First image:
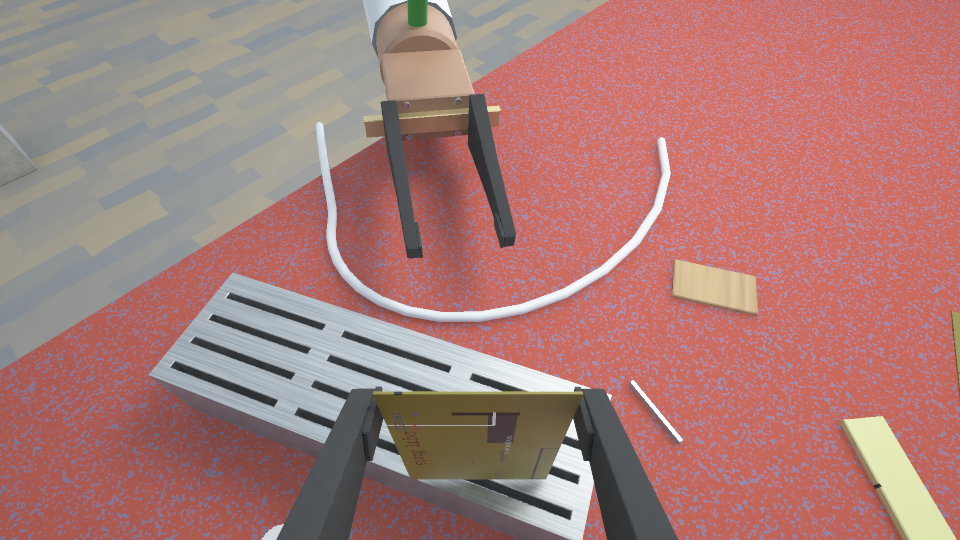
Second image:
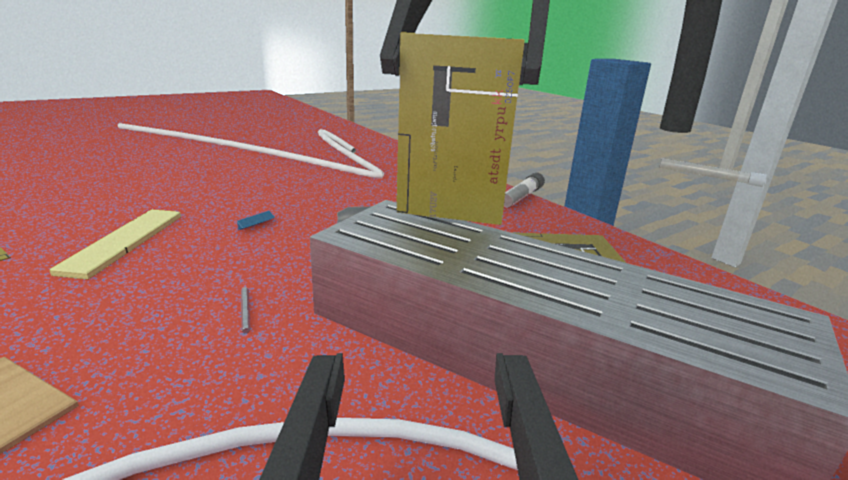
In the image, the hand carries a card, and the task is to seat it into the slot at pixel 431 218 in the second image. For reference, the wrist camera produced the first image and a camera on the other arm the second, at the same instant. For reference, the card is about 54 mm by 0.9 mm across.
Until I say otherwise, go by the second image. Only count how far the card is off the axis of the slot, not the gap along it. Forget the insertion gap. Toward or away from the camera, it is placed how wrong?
Too much toward the camera

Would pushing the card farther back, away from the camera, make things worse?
No

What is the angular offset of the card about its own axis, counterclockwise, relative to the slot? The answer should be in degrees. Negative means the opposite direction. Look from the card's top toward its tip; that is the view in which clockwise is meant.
+20

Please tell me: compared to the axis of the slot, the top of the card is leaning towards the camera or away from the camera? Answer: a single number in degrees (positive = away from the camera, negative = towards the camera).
0
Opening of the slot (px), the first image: [501, 489]
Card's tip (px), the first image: [478, 478]
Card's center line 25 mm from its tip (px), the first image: [478, 460]
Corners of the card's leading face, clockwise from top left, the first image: [414, 477], [542, 477], [542, 479], [414, 479]
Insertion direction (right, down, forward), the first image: [0.00, 0.60, 0.80]
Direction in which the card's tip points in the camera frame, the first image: [0.00, 0.60, 0.80]
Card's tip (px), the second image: [448, 218]
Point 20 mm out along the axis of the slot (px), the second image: [433, 181]
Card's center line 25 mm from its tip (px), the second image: [451, 171]
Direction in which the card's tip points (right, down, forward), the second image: [-0.04, 0.90, 0.42]
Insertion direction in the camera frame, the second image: [-0.05, 0.91, 0.42]
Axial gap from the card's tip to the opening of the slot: 2 mm
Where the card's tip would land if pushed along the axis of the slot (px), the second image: [447, 223]
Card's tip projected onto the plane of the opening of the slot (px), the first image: [478, 479]
